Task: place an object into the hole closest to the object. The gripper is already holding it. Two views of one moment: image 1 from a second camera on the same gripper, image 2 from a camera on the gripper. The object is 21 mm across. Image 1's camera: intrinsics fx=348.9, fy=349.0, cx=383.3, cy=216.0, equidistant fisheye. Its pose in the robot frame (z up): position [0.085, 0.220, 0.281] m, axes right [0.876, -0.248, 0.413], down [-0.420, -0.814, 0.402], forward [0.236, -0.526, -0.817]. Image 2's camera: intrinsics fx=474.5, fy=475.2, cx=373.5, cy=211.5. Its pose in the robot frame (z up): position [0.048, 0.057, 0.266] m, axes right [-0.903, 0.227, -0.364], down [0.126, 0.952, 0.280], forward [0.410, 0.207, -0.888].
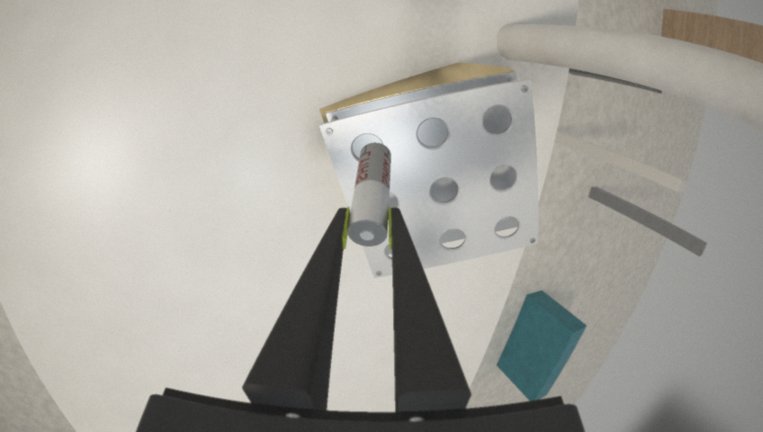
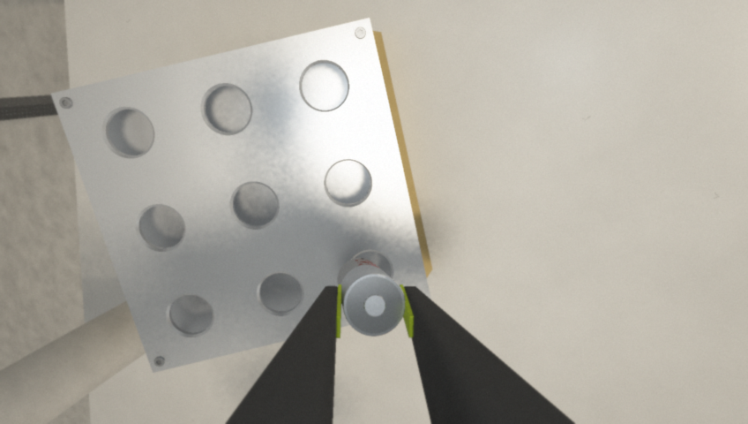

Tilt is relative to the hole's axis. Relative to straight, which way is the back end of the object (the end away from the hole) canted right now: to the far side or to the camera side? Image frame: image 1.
Far side
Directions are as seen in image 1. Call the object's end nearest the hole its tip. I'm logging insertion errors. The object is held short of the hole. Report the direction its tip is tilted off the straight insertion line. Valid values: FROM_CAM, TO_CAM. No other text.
TO_CAM
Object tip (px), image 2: [359, 279]
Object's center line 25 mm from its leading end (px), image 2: [363, 286]
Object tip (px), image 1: [375, 155]
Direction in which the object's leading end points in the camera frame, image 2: [-0.10, 0.02, 0.99]
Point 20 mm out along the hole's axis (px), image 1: [366, 160]
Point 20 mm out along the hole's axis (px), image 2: [372, 286]
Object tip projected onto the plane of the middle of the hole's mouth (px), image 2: [358, 272]
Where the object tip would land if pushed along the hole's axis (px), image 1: [376, 149]
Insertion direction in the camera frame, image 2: [-0.06, -0.20, 0.98]
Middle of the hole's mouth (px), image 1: [367, 149]
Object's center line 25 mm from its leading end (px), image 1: [373, 178]
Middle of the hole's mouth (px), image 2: [370, 272]
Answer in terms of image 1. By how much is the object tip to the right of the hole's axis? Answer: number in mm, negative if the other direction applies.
5.9
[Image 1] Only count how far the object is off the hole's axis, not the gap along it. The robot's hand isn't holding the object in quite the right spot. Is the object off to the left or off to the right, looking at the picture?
It's off to the right.
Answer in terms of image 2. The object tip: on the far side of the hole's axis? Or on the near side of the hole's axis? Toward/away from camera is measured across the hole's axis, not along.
Near side
